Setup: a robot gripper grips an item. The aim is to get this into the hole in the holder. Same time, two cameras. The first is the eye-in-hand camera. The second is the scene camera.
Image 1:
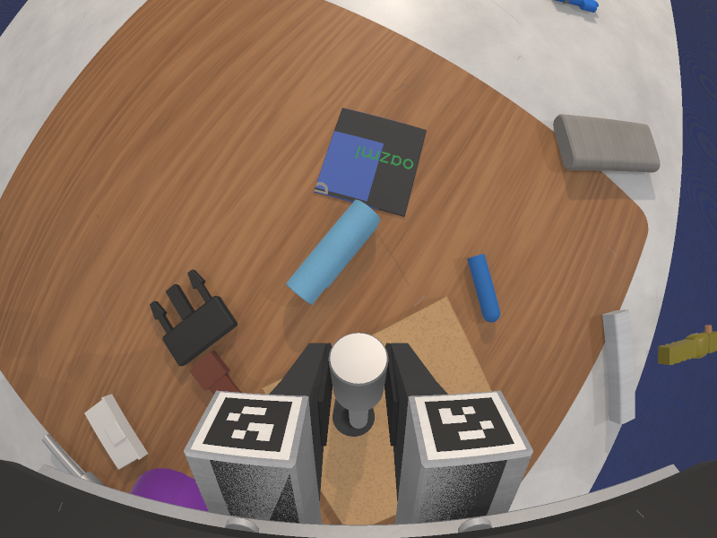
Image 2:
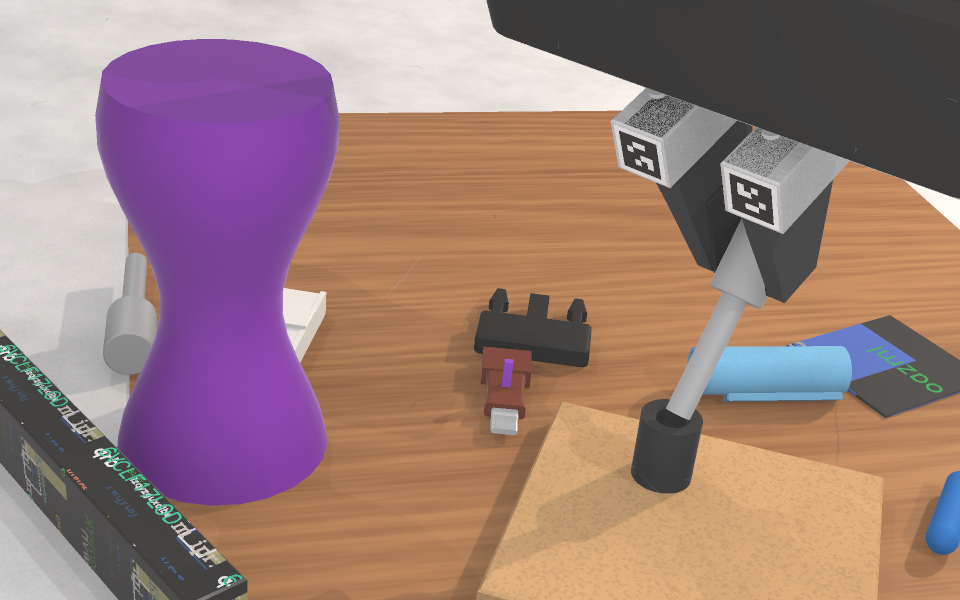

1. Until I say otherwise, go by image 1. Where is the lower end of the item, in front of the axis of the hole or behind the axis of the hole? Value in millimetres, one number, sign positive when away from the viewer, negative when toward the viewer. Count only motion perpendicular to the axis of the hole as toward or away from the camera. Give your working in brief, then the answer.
Image 1: tip at (358, 420), hole at (353, 417)
Image 2: tip at (677, 414), hole at (671, 416)
Let g be the gap along the axis, d the offset away from image 1's camera, and s the offset to the right in image 1
s ≈ 2.0 mm
In image 1 it looks 1.3 mm out along the axis: 0.3 g + 0.96 d - 0.02 s = 1.3
In image 2 it looks 1.0 mm out along the axis: 0.83 g - 0.5 d - 0.25 s = 1.0
Solving: g = 2.2 mm, d = 0.7 mm
Answer: 0.7
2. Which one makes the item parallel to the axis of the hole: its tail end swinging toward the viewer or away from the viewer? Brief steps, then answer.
Tip at (358, 420)
50 mm back along its center line: (358, 373)
If it were straight, that would be at (362, 470)
The difference has a component of 88.7 px toward the viewer
At about 3.19 px/mm, that's 88.7 / 3.19 = 27.8 mm
Its tail end leans asin(27.8 / 50) = 34° that way, so its tip points away from the viewer
Answer: Away
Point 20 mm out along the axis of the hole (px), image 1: (354, 432)
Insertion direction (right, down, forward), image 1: [-0.02, 0.11, 0.99]
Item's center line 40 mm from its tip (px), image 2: (739, 288)
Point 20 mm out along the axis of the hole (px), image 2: (683, 358)
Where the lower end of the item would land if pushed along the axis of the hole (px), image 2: (676, 420)
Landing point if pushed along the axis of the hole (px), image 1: (358, 418)
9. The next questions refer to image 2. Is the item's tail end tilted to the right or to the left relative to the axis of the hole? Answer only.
Right
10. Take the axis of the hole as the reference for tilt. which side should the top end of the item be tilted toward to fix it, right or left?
left
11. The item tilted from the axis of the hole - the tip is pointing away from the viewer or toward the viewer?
Toward
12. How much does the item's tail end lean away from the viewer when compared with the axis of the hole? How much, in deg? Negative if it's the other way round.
31
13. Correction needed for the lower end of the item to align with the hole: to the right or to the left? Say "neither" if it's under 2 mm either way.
neither
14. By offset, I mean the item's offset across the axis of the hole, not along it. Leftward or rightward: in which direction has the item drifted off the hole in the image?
Rightward
